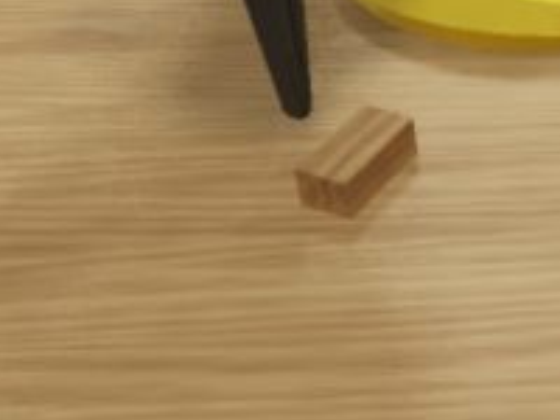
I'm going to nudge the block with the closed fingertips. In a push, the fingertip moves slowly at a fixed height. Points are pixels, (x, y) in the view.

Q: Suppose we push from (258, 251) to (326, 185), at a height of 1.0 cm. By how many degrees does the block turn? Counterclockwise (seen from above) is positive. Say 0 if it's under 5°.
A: 0
